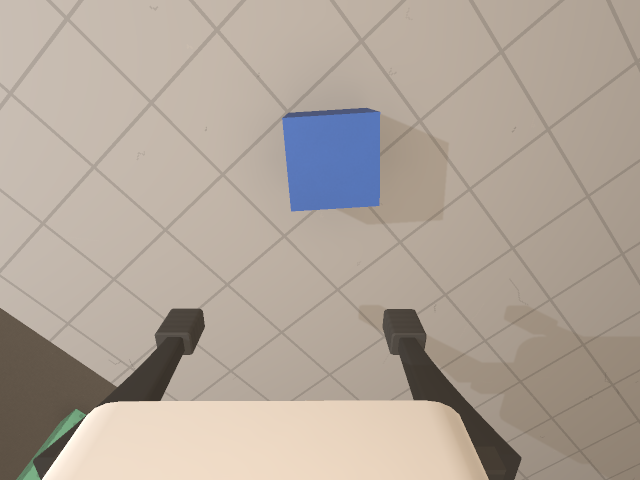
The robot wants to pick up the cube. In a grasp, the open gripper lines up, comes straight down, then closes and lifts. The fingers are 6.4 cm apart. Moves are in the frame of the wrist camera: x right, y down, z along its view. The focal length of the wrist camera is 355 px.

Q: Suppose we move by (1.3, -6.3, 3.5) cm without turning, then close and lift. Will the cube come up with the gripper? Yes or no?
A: Yes

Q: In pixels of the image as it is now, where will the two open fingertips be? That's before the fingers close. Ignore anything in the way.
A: (258, 164) and (397, 165)
